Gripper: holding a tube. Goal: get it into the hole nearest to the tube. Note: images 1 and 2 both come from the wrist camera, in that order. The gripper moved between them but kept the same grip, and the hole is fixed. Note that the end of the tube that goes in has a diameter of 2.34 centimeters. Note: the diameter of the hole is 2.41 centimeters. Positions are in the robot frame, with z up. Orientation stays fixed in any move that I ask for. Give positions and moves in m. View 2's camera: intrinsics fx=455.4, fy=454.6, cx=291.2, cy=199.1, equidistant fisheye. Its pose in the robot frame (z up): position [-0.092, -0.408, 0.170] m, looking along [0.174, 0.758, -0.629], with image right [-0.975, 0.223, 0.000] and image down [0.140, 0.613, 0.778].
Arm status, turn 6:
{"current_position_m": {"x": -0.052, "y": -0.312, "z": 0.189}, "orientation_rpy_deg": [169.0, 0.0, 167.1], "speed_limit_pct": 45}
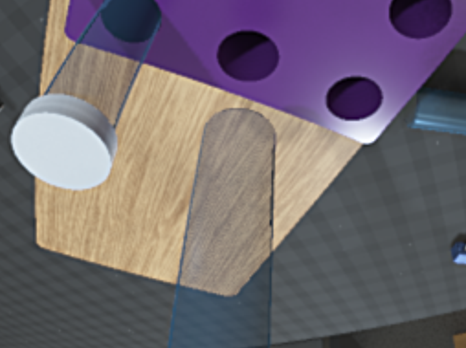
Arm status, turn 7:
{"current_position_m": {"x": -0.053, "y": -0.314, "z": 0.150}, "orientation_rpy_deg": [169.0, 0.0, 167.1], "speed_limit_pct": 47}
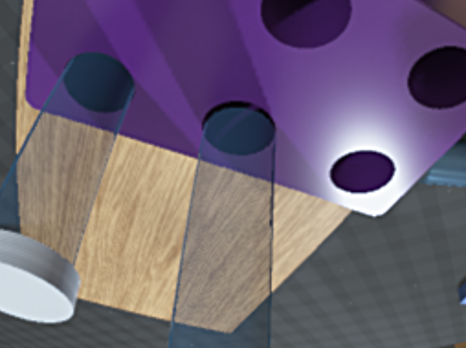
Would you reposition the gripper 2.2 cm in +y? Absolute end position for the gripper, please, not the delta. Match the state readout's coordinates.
{"x": -0.053, "y": -0.292, "z": 0.150}
